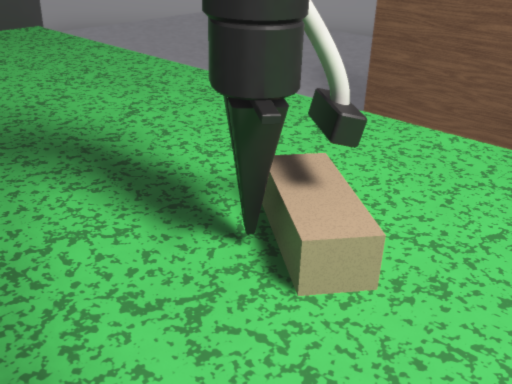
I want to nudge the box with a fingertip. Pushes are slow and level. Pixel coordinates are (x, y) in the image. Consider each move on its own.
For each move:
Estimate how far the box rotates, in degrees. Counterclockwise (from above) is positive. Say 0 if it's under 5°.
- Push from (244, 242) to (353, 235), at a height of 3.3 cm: 28
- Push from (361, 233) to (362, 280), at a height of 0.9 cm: -11
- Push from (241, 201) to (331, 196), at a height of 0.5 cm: -41
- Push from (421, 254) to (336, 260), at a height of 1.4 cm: -19
